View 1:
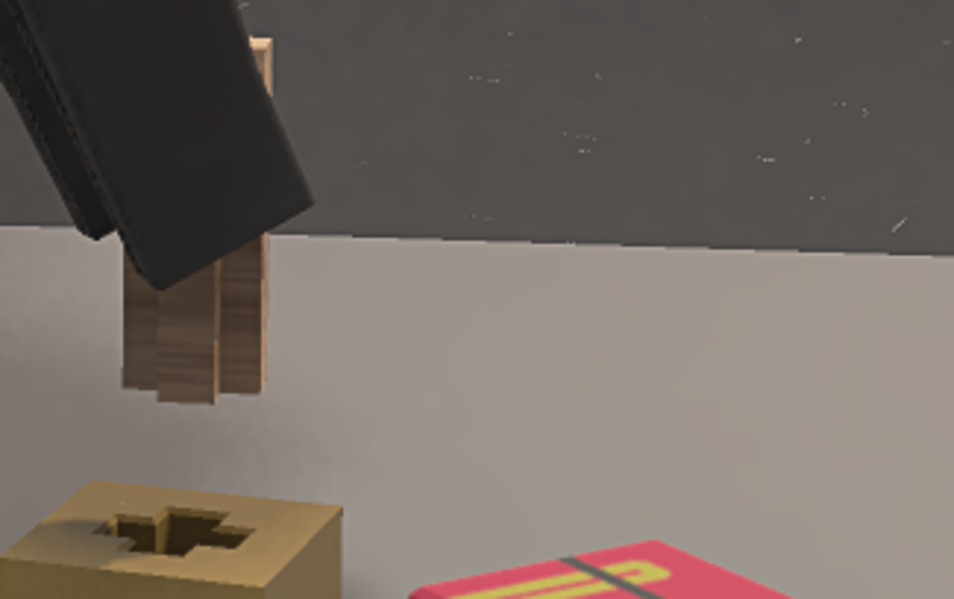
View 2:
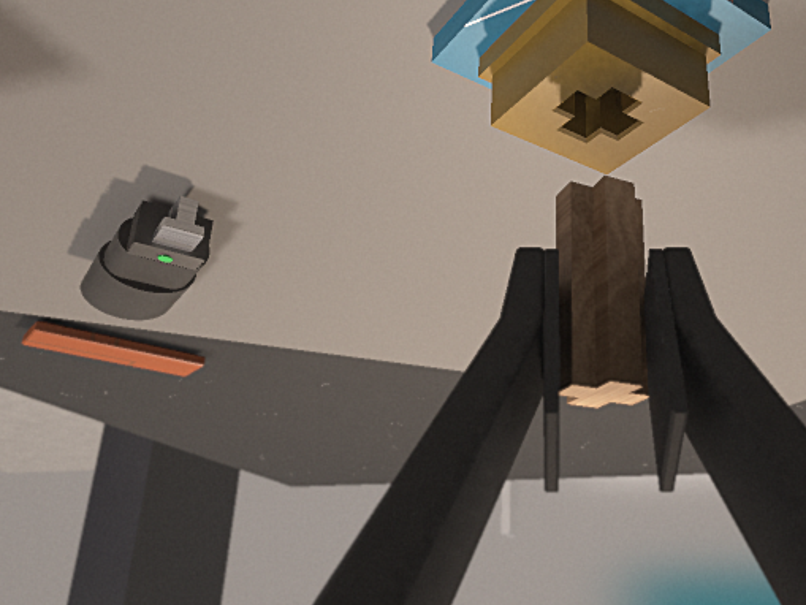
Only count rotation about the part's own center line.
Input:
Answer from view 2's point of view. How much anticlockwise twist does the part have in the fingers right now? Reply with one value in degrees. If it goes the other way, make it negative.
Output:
-26
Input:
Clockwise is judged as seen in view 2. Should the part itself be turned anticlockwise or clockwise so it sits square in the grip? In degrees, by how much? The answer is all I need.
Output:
26° anticlockwise
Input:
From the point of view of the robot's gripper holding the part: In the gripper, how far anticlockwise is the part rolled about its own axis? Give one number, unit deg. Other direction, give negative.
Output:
-26
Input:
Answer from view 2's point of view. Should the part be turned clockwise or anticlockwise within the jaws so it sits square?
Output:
anticlockwise
